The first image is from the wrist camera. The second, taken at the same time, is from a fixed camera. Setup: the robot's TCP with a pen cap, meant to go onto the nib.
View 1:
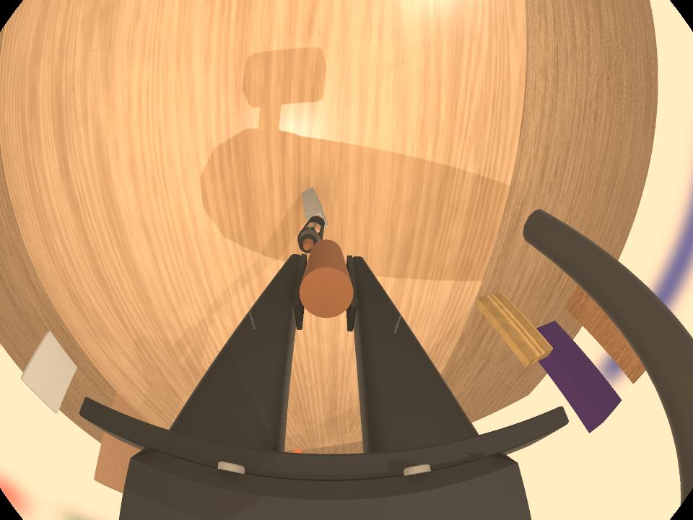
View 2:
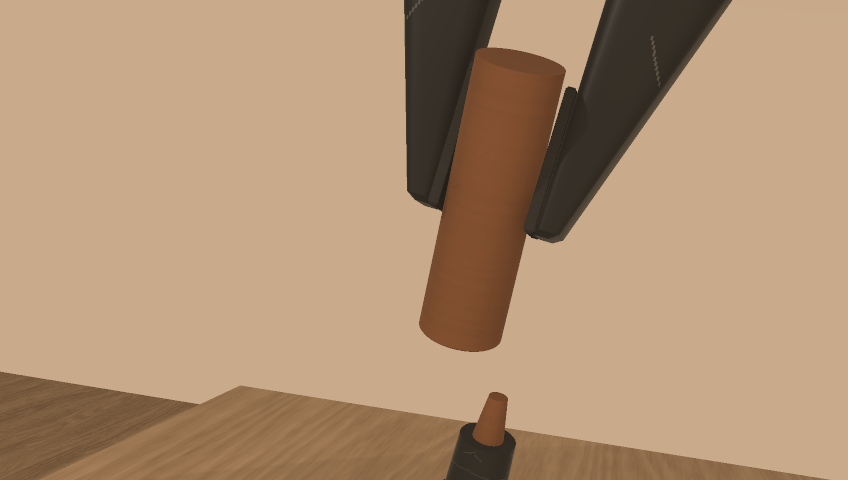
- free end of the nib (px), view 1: [306, 247]
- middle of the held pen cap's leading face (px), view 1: [326, 255]
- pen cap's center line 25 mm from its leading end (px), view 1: [326, 269]
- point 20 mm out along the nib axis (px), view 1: [303, 256]
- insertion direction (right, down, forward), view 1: [-0.07, -0.26, 0.96]
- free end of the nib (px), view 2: [498, 396]
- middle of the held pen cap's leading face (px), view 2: [459, 331]
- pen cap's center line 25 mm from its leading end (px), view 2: [488, 206]
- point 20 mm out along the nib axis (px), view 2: [524, 298]
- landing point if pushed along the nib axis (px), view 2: [449, 376]
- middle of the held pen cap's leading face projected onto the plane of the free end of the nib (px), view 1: [326, 250]

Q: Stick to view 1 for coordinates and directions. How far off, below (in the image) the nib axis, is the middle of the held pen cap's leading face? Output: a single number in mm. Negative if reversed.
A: 2.2

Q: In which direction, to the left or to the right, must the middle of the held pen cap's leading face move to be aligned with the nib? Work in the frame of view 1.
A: left

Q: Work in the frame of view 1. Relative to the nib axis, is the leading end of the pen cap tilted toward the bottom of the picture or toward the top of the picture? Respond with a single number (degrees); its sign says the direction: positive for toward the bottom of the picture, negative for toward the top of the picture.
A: 2

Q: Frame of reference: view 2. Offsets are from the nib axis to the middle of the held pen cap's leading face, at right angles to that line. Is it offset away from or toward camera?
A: Away

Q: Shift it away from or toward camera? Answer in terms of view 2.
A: Toward
